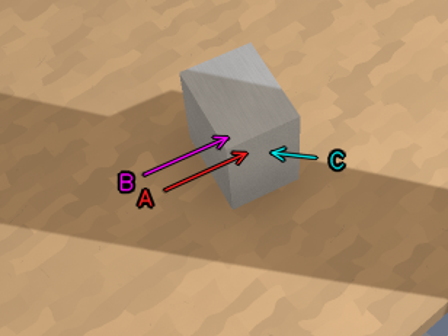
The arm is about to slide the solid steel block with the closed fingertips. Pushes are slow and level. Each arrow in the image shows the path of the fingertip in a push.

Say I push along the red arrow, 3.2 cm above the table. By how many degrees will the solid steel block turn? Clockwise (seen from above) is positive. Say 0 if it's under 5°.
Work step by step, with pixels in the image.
The push goes from (165, 190) to (245, 153).
In the image, it goes mostly right.
The center of mass is at (241, 127). Projected to the push's height, it's at (241, 132).
The push's line passes below the center of mass.
Pushing right, below the center of mass, turns it counterclockwise.
Answer: -20
